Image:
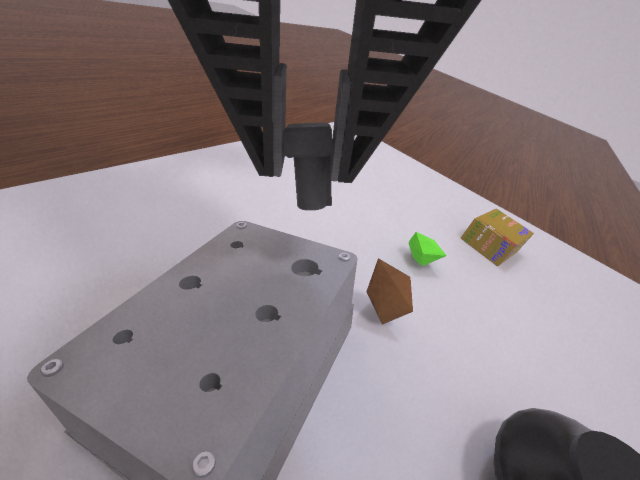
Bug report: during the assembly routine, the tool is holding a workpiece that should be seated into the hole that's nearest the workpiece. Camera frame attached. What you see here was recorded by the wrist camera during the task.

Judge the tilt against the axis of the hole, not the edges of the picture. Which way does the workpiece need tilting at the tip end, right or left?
Left
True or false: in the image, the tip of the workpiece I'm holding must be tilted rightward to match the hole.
False
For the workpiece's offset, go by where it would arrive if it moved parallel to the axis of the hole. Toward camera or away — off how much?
1.1 mm toward the camera.
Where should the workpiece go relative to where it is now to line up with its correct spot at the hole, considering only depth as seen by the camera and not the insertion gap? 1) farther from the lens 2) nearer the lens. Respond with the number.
1
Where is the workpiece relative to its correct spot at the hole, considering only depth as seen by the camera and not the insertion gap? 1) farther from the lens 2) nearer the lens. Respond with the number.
2
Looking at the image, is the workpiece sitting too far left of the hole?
No
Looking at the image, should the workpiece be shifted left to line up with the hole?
Yes
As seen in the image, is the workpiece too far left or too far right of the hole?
Too far right
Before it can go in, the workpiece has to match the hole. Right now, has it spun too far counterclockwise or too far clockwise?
counterclockwise
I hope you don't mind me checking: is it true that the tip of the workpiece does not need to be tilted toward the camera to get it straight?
Yes
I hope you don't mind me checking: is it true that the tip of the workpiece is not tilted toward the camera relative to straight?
No
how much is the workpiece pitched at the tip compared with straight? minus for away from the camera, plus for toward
+9°
